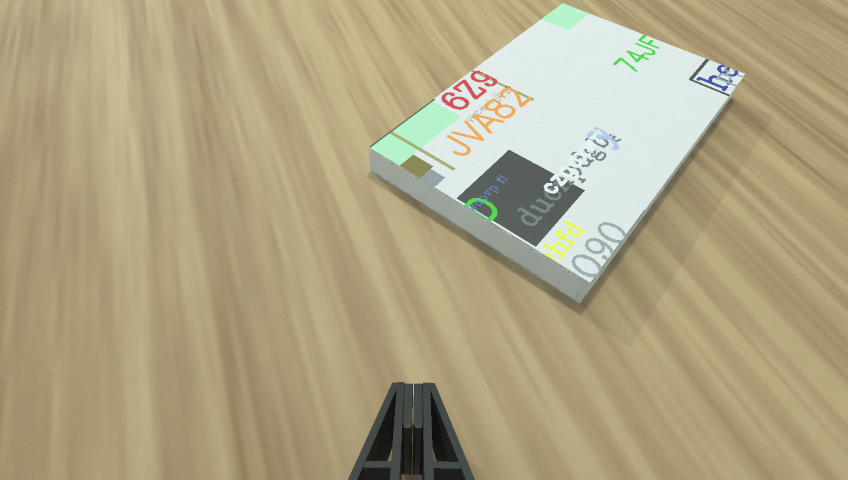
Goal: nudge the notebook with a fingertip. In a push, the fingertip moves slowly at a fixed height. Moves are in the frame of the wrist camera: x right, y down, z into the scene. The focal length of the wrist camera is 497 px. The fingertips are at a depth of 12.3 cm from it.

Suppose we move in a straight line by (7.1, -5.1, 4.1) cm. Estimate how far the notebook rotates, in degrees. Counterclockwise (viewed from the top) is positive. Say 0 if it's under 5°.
18

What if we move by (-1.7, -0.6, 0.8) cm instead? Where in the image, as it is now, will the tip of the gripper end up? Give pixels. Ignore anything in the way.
(348, 371)

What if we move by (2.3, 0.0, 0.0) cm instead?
(505, 405)
